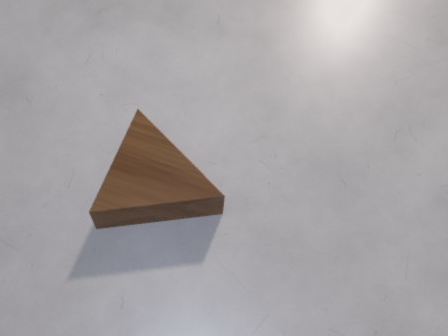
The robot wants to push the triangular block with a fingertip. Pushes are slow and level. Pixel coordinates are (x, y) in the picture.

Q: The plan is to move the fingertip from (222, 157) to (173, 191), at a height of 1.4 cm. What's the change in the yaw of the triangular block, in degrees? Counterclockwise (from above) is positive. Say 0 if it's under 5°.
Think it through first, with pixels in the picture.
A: In the picture, it goes mostly left.
The center of mass is at (152, 180).
The push's line passes below the center of mass.
Pushing left, below the center of mass, turns it clockwise.
Answer: -25
